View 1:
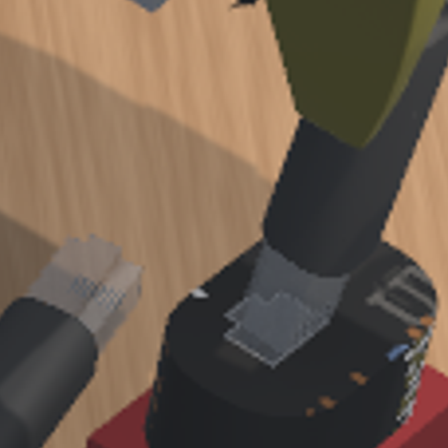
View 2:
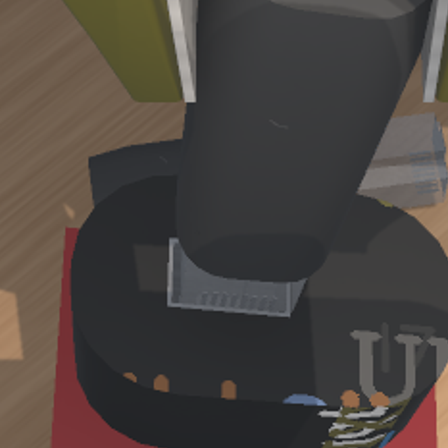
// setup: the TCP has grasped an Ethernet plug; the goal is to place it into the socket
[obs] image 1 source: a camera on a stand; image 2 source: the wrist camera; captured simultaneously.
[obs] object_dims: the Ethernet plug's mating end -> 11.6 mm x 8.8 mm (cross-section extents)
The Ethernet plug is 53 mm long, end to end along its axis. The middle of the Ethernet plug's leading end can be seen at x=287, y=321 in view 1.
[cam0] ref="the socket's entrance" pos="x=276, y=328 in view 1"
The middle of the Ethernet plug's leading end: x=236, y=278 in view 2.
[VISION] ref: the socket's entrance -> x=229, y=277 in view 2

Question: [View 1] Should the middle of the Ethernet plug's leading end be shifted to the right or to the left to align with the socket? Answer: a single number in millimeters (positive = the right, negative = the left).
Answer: -1.0
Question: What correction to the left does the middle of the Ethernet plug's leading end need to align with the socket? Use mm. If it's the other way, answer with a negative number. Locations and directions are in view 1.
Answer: 1.0
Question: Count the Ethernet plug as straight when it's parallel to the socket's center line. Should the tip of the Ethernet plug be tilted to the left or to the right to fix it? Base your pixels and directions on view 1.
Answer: The tip should be tilted to the right.
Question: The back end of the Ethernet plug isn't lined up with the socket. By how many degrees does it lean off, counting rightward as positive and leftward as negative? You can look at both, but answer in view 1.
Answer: +6°
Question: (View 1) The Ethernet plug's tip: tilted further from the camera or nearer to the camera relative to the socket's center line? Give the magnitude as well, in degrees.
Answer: Further, 3°
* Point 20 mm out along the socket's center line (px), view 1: x=305, y=207
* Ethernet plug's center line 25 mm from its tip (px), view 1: x=340, y=179
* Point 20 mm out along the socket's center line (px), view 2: x=253, y=166
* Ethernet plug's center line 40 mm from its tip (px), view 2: x=298, y=55
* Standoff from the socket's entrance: 1.5 mm
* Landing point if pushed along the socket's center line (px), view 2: x=235, y=285
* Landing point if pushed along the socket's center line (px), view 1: x=284, y=329
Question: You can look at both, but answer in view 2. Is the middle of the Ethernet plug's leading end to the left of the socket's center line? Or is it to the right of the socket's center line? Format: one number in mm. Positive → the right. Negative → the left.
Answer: 0.7
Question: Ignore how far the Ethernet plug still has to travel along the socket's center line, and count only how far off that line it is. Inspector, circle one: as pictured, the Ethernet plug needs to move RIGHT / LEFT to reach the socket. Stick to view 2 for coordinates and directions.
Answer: Left
